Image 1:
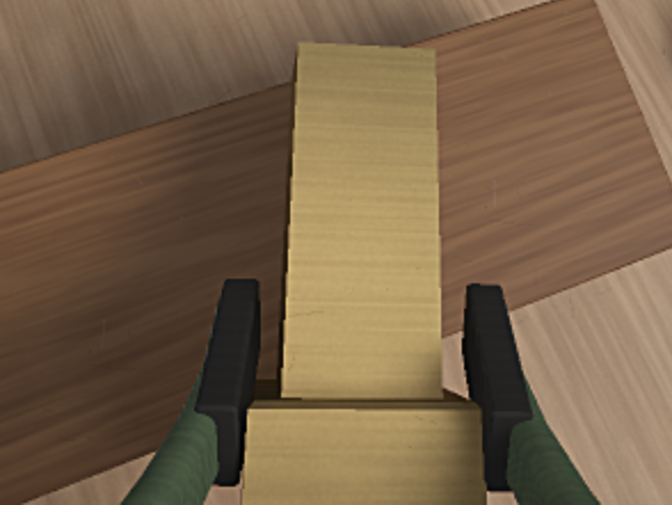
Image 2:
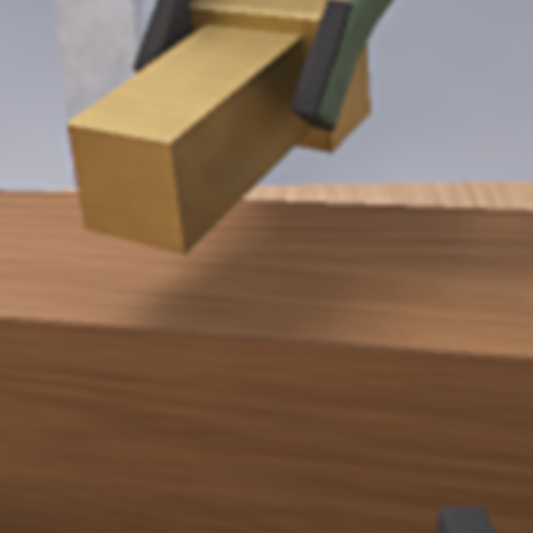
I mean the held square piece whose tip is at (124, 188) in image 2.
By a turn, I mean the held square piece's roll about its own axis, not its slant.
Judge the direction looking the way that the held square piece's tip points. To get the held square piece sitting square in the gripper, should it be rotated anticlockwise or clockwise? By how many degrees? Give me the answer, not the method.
6° anticlockwise
